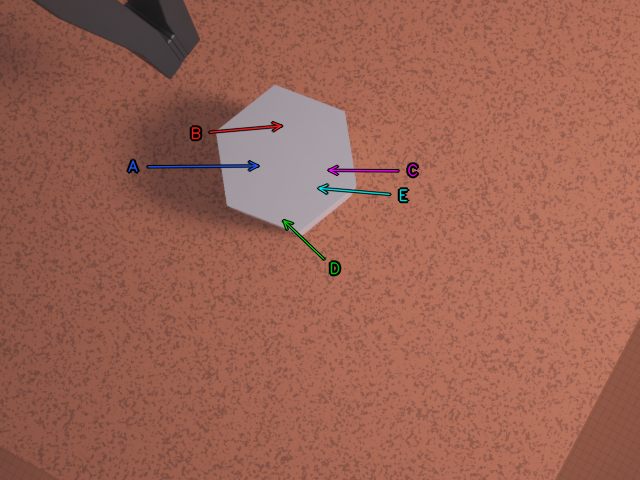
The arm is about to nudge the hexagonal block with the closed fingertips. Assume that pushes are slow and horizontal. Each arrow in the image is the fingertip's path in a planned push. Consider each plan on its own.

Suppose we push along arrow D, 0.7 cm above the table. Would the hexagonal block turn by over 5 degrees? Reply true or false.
true

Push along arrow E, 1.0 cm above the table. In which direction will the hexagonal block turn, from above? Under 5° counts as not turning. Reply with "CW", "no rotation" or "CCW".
CW
